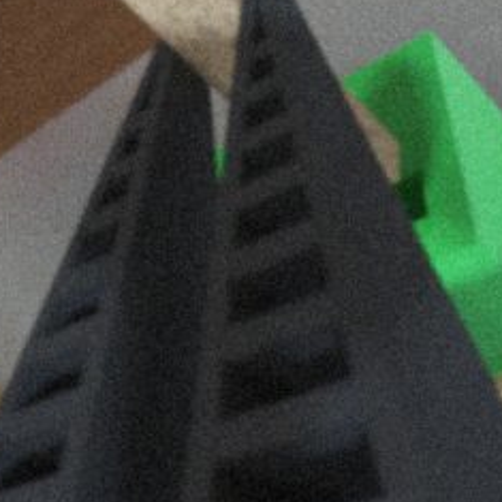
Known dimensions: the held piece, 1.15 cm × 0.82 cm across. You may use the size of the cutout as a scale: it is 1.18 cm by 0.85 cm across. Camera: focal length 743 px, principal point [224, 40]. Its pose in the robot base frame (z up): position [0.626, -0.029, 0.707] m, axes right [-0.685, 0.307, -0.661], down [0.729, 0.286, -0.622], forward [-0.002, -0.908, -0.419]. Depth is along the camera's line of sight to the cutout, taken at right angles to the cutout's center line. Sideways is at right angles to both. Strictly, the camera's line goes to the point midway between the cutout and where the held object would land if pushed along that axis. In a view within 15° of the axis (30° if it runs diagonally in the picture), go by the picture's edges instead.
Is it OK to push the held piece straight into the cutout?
Not yet. Swing the held piece's back end 2.4 degrees toward the bottom of the picture and 8.4 degrees toward the viewer, pivoting on its tip. Move the held piece 1.0 mm toward the bottom of the picture and 1.8 mm toward the viewer. Then push it straight in.

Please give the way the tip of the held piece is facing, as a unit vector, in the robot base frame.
[0.04, 0.15, -0.99]

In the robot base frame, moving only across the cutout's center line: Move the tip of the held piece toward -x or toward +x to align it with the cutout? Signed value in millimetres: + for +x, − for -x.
+1.0

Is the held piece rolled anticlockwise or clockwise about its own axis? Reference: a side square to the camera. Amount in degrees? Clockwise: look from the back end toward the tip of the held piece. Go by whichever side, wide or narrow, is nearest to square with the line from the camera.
Clockwise, 28.2 degrees

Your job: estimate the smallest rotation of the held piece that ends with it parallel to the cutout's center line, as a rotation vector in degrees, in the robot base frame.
[-8, 2, 0]

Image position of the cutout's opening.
[390, 207]

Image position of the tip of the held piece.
[370, 179]

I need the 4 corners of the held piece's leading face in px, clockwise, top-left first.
[345, 178], [397, 150], [398, 180], [343, 208]

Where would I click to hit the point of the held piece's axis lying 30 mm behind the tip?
[242, 47]

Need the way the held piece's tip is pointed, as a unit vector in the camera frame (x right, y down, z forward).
[0.67, 0.69, 0.28]

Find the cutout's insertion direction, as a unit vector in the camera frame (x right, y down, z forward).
[0.66, 0.62, 0.42]

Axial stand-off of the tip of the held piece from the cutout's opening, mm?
5.0 mm

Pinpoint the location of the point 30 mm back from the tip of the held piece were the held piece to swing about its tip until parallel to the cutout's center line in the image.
[245, 61]

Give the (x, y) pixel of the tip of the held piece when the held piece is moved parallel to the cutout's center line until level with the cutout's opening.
[389, 196]

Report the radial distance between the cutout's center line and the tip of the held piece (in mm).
2.1 mm
